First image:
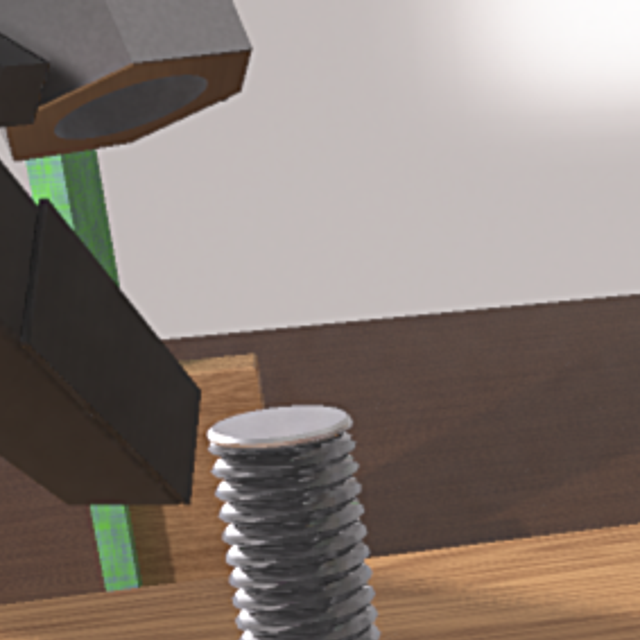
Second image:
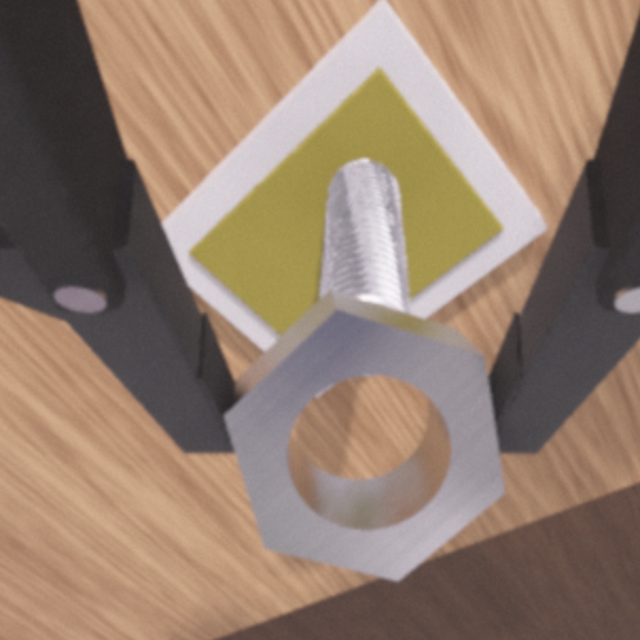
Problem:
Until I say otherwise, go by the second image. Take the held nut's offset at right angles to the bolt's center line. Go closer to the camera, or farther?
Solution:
Farther.
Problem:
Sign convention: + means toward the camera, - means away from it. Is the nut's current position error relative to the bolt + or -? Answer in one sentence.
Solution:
The error is +.
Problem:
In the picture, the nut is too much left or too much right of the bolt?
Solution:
Too much left
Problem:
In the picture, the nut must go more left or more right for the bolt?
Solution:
More right
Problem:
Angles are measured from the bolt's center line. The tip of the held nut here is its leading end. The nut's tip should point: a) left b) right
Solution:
b
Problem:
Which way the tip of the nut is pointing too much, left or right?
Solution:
It points too much to the left.
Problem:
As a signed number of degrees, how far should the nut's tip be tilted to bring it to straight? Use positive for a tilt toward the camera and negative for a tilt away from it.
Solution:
+21°
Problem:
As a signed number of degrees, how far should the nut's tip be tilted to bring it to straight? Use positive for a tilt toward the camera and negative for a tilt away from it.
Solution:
+21°
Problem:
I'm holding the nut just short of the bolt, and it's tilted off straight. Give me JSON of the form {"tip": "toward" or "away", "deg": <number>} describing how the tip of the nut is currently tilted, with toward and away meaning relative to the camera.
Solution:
{"tip": "away", "deg": 21}
